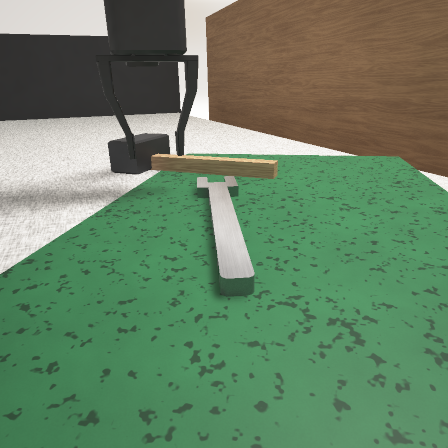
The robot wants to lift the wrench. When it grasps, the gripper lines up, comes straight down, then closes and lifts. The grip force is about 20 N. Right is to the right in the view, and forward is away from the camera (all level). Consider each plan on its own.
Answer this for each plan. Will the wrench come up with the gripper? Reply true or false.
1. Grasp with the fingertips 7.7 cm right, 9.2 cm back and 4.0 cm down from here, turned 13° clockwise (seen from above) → true
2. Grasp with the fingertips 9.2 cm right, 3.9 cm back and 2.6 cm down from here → false
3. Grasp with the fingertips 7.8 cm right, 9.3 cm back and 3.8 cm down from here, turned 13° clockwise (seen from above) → true
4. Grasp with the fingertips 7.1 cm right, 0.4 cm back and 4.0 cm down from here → false
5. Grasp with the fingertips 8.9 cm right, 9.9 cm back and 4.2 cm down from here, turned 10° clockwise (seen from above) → true
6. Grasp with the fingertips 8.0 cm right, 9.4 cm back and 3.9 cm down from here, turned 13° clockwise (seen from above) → true
